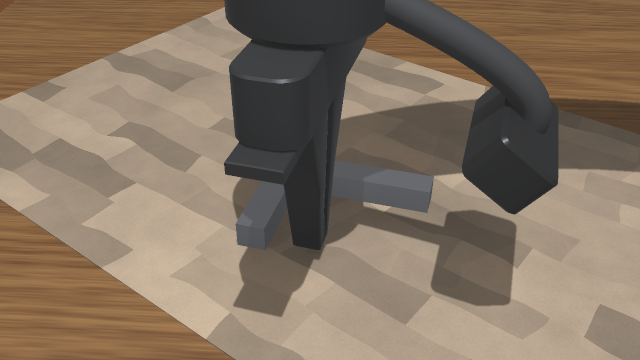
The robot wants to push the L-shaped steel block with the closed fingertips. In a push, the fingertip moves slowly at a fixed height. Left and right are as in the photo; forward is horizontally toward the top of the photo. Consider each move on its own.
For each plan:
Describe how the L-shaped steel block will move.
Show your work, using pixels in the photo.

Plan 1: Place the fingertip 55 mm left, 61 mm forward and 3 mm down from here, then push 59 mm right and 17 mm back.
Center of mass: (321, 190)
Path: (218, 174) to (319, 192)
Looking along the push, its line passes 1 mm left of the center of mass.
That leaves almost no lever to turn it.
Answer: It slides along with almost no turn.

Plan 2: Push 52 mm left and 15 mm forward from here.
Center of mass: (321, 190)
Path: (310, 240) to (211, 221)
Looking along the push, its line passes 43 mm left of the center of mass.
Pushing on the left turns it clockwise.
Answer: It slides, and turns clockwise by about 35° (seen from above).

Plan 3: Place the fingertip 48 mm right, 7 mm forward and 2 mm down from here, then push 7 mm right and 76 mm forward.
Center of mass: (321, 190)
Path: (403, 235) to (402, 154)
Looking along the push, its line passes 46 mm right of the center of mass.
Pushing on the right turns it counterclockwise.
Answer: It slides, and turns counterclockwise by about 45° (seen from above).

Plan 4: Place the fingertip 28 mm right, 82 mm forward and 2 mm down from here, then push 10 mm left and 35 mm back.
Center of mass: (321, 190)
Path: (357, 154) to (342, 188)
Looking along the push, its line passes 11 mm left of the center of mass.
Pushing on the left turns it clockwise.
Answer: It slides, and turns clockwise by about 10° (seen from above).

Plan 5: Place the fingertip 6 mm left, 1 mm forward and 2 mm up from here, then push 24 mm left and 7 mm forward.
Center of mass: (321, 190)
Path: (298, 236) to (251, 227)
Looking along the push, its line passes 44 mm left of the center of mass.
Pushing on the left turns it clockwise.
Answer: It slides, and turns clockwise by about 15° (seen from above).
